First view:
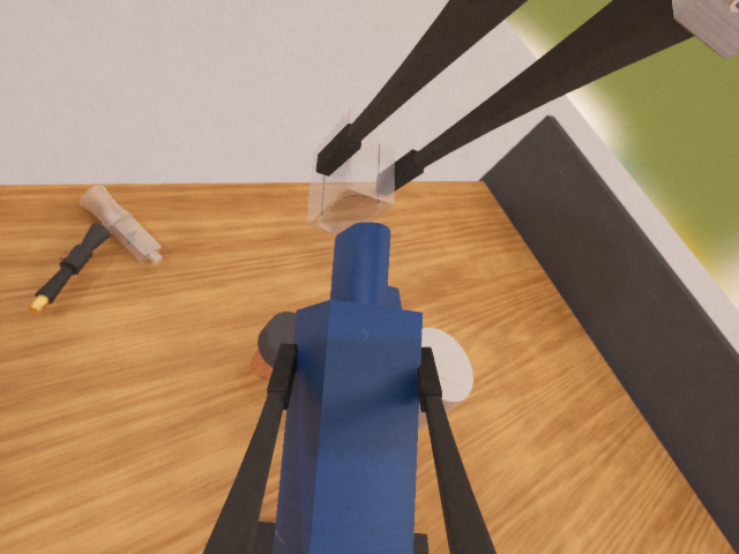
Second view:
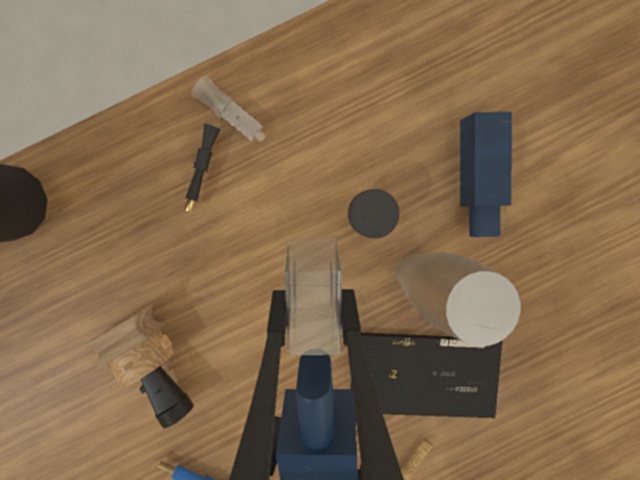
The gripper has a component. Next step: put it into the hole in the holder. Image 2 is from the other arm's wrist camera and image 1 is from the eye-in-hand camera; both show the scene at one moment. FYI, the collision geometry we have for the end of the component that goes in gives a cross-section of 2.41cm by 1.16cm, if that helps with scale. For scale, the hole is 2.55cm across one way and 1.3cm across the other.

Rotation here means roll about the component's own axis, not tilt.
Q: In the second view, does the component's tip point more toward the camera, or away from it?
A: toward
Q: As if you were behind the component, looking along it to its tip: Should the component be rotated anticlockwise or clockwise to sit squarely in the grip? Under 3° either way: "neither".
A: anticlockwise
